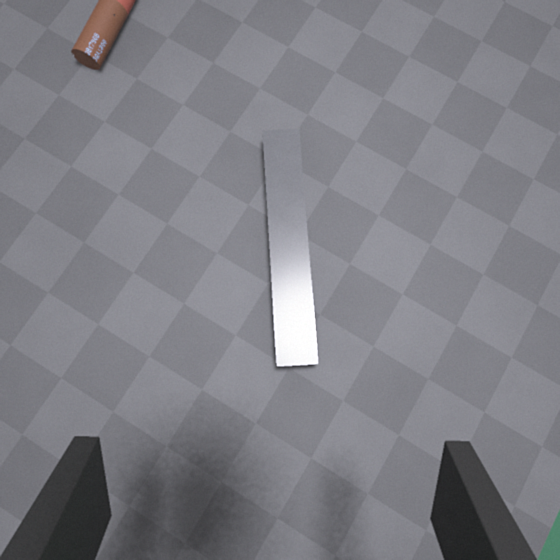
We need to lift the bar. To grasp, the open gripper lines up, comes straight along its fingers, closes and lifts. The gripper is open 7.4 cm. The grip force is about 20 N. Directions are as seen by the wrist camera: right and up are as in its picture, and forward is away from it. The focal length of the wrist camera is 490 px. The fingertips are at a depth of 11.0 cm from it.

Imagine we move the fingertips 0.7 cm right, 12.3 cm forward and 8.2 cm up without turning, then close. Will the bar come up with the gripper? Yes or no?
No
